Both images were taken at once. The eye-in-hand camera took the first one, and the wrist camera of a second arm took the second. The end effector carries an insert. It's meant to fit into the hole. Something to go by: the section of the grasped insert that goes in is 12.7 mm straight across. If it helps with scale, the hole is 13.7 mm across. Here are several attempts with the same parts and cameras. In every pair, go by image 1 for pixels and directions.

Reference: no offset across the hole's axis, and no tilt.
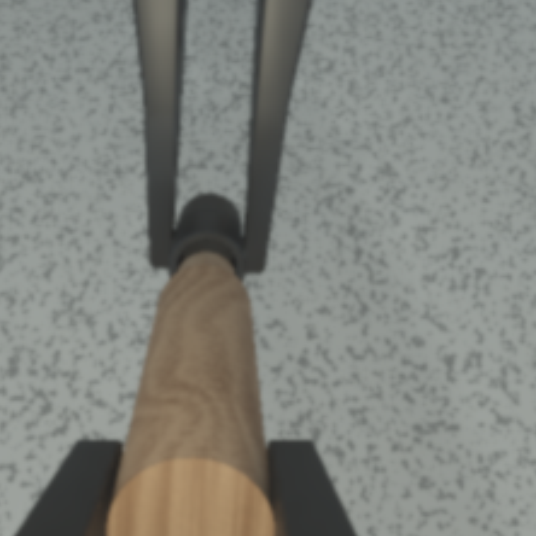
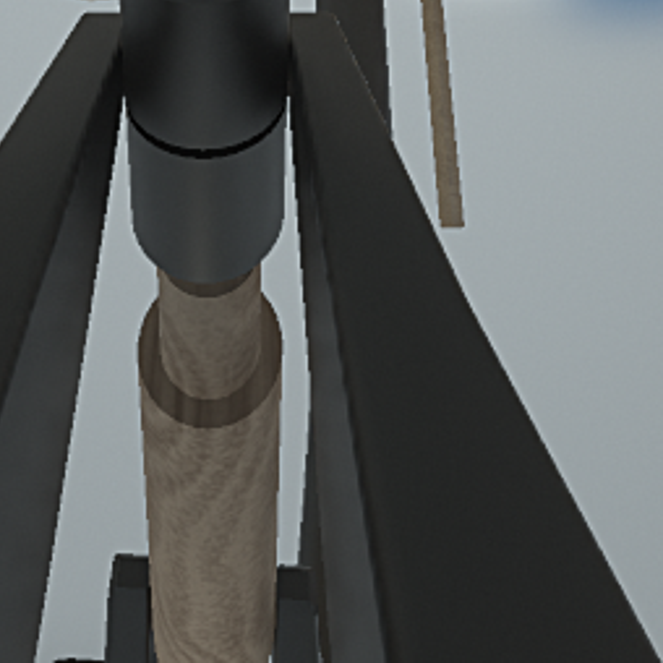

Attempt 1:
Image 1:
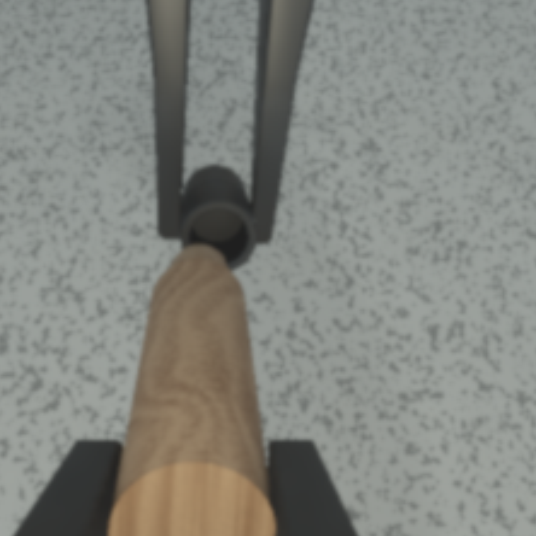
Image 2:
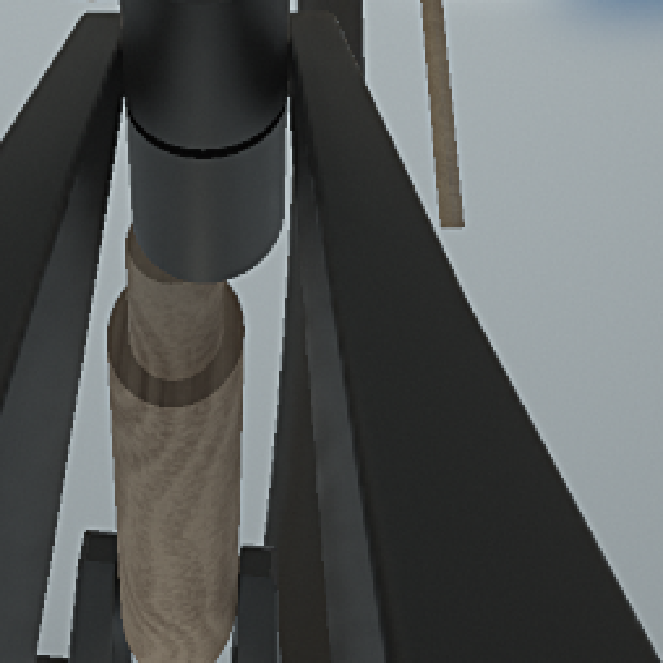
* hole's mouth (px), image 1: [219, 238]
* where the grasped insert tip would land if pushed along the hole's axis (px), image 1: [198, 254]

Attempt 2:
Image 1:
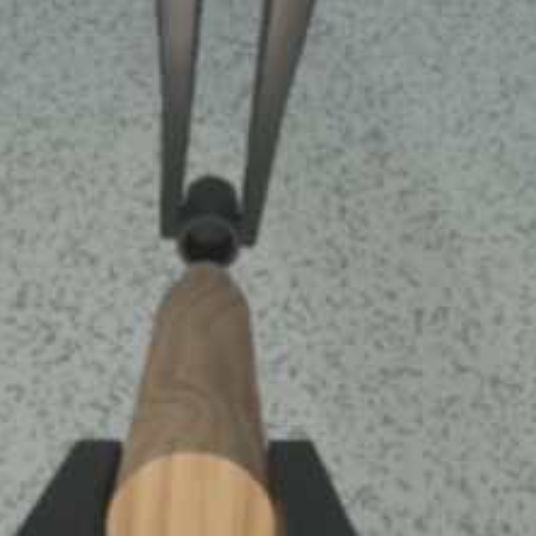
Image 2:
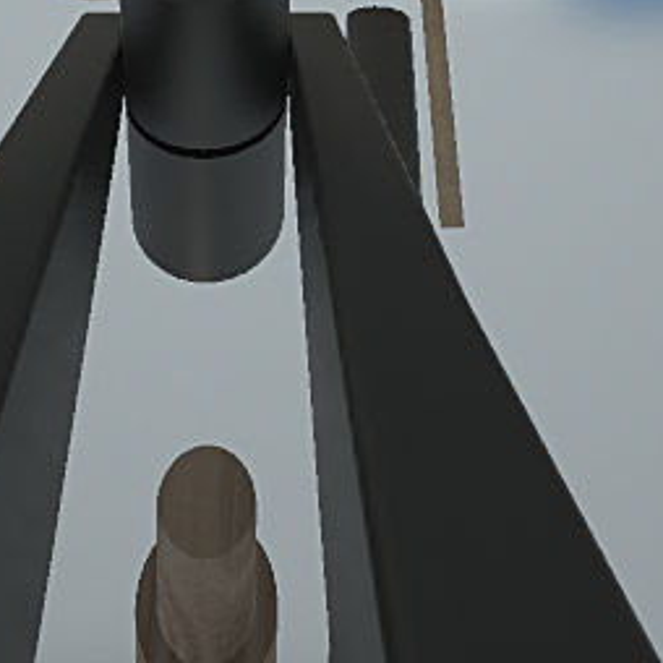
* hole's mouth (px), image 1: [208, 245]
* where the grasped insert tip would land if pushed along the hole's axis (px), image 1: [209, 221]

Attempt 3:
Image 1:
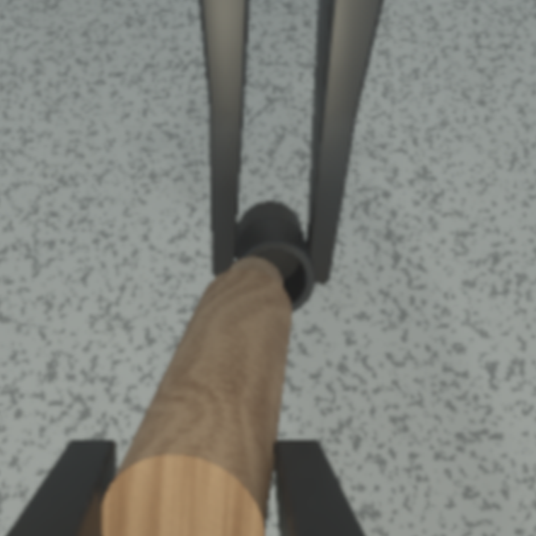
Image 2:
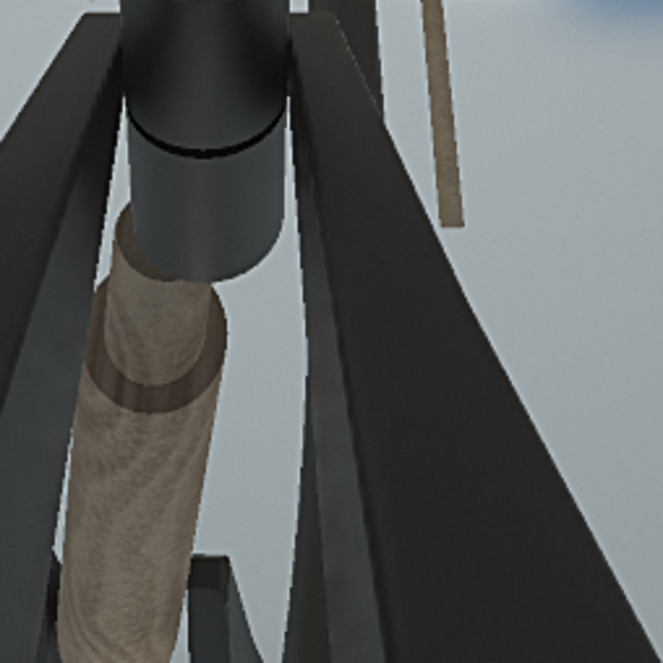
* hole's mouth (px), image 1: [275, 279]
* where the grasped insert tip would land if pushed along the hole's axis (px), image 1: [253, 278]
